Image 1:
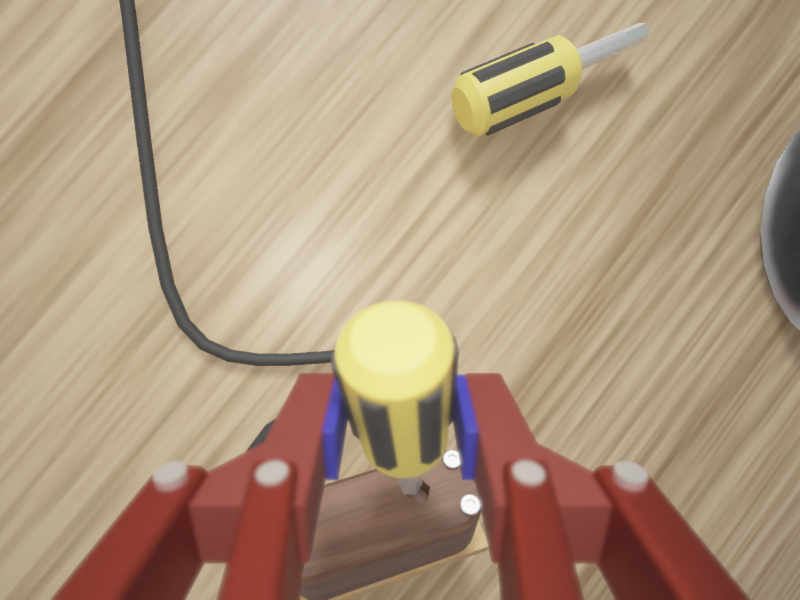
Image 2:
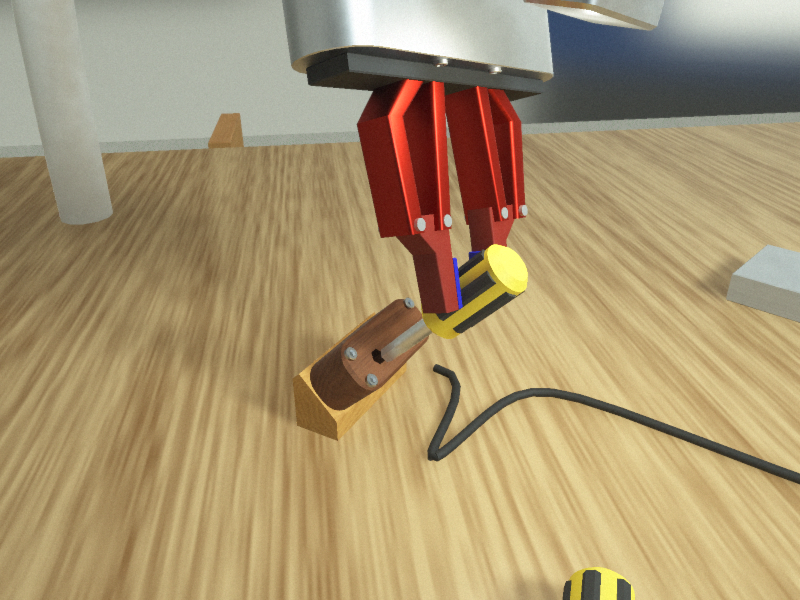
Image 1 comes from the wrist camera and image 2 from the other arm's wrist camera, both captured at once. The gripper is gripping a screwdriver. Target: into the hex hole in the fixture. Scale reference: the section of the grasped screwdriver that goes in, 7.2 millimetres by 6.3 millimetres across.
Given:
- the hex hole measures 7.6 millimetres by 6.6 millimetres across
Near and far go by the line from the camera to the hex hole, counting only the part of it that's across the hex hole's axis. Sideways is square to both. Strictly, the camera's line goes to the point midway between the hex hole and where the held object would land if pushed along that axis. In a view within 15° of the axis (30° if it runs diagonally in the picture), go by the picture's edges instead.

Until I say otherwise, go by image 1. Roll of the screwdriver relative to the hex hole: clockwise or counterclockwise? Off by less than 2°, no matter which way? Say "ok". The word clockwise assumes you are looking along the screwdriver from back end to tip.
Clockwise
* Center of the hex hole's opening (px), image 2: [378, 356]
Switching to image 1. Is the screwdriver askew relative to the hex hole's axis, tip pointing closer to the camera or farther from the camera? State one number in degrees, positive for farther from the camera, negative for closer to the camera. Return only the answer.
2
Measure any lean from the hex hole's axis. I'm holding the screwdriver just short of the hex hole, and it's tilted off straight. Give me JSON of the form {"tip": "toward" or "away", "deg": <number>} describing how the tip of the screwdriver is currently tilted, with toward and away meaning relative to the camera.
{"tip": "away", "deg": 2}
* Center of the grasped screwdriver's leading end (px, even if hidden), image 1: [410, 483]
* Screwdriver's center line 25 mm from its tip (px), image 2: [422, 329]
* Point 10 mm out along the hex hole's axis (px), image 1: [418, 478]
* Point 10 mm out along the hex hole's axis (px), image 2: [392, 347]
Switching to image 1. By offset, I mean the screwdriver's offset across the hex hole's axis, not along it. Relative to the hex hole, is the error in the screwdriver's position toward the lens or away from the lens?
Away from the lens
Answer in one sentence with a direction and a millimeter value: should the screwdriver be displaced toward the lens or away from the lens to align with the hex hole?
It should be displaced 1.2 mm toward the lens.
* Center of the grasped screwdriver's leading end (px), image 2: [386, 355]
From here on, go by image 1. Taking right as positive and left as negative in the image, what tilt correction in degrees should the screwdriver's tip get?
-2°
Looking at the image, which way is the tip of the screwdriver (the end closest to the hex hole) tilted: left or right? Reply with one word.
right
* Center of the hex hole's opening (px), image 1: [418, 490]
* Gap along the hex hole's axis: 2.3 mm
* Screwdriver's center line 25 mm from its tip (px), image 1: [406, 451]
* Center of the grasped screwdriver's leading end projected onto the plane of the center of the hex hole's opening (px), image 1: [410, 486]
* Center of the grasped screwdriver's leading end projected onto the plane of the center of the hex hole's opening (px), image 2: [382, 357]
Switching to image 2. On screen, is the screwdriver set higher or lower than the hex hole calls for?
lower
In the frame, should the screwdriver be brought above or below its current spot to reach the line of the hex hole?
Above
